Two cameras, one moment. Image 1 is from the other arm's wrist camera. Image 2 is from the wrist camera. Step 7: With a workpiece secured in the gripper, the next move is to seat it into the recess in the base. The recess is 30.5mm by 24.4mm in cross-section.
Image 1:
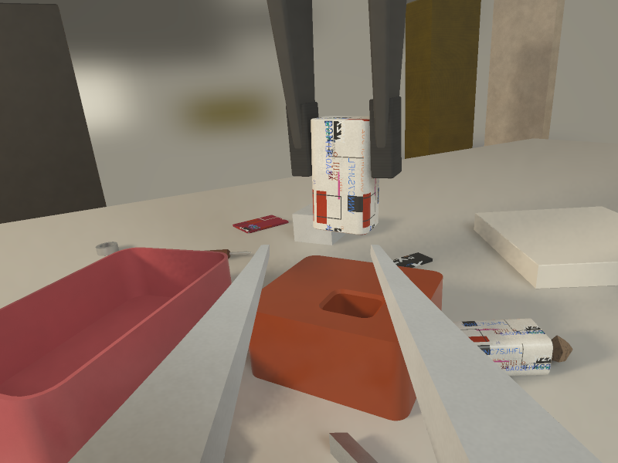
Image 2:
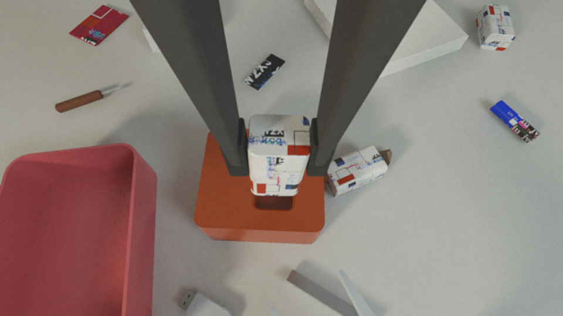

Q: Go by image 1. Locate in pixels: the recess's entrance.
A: (352, 302)
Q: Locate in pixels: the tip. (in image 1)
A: (345, 225)
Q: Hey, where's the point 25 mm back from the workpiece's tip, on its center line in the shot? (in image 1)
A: (346, 178)
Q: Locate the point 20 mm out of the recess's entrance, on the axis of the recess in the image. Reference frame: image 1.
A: (351, 270)
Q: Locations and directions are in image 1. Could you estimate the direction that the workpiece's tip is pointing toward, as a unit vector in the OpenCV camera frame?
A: [0.02, 0.94, 0.35]
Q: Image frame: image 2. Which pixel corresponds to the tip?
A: (274, 178)
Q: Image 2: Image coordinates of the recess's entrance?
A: (273, 193)
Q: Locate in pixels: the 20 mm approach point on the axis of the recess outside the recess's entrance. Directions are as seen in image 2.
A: (273, 183)
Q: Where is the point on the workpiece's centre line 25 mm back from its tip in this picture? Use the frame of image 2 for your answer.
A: (276, 161)
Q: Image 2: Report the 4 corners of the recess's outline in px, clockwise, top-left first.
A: (255, 178), (293, 179), (292, 208), (253, 207)
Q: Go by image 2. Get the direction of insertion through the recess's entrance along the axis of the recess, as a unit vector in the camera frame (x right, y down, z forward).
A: [0.00, 0.44, 0.90]
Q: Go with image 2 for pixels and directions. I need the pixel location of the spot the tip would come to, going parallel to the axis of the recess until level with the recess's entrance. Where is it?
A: (275, 202)
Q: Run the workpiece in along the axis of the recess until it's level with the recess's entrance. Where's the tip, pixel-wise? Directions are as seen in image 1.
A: (349, 309)
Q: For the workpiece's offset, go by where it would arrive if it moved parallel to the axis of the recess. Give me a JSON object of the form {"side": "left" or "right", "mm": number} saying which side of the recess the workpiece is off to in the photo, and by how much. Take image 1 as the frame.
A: {"side": "left", "mm": 2}
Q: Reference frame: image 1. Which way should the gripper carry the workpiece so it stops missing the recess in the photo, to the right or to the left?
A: It should carry it to the right.
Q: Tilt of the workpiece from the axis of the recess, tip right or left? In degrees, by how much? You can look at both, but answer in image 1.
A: 3 deg left
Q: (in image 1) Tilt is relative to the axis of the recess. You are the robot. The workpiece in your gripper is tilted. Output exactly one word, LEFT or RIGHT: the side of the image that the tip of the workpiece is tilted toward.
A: LEFT
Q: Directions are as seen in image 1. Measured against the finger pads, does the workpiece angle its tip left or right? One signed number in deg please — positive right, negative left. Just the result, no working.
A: -3
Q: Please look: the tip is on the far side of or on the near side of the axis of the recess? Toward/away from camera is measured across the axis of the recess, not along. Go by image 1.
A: Near side
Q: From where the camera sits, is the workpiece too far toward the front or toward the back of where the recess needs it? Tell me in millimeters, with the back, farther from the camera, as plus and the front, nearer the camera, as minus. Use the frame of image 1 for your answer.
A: -8 mm
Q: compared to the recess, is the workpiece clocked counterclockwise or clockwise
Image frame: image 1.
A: counterclockwise
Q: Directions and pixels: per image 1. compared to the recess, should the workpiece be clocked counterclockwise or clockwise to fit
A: clockwise
